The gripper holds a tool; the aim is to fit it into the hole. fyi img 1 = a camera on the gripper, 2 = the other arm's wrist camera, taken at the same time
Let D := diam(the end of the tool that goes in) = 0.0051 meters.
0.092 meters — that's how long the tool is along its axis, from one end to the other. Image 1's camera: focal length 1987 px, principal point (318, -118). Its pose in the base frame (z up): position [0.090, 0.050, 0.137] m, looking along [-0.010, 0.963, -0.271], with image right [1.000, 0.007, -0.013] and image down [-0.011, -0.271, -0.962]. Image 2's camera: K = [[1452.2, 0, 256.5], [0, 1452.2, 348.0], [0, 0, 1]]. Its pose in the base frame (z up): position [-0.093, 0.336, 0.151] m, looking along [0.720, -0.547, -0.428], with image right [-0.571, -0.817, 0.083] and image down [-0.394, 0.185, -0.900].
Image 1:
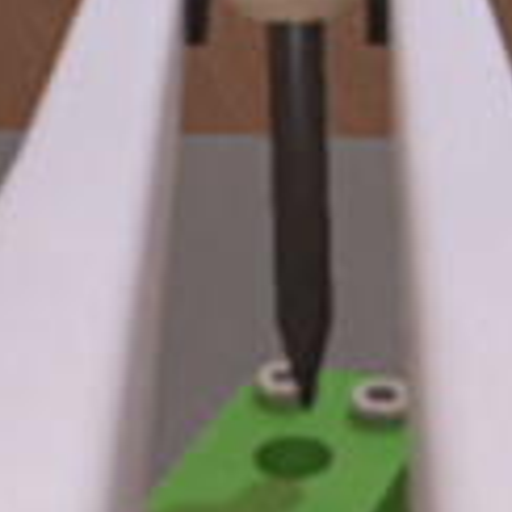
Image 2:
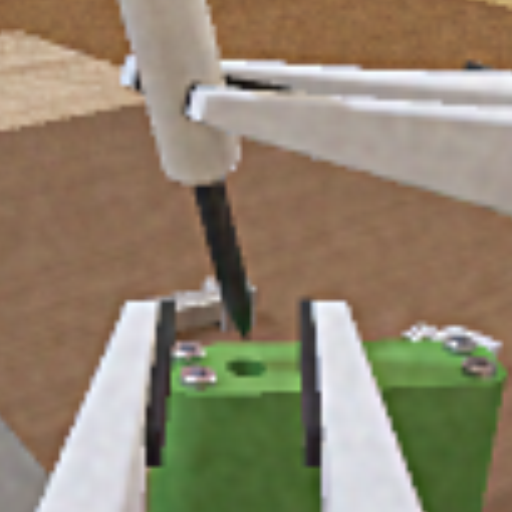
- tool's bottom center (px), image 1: (307, 410)
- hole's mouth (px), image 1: (293, 457)
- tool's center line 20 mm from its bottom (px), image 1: (300, 176)
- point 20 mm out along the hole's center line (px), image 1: (289, 247)
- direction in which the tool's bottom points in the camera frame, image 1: [0.03, 1.00, -0.07]
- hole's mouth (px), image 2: (246, 368)
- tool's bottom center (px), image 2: (246, 339)
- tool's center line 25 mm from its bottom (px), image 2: (216, 217)
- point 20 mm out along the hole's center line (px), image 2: (256, 259)
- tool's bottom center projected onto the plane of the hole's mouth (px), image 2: (244, 364)
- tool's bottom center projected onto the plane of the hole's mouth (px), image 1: (307, 459)
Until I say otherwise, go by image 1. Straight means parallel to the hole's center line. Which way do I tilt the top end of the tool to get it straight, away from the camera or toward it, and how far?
Toward the camera, 20 degrees
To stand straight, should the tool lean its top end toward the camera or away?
toward
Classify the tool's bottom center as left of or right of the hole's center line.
right
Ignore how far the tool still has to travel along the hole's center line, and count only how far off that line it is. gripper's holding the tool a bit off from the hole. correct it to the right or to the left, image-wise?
to the left
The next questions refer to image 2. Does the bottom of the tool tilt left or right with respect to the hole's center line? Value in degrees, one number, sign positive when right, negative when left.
15
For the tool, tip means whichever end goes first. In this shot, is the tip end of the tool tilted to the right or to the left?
It's tilted to the right.
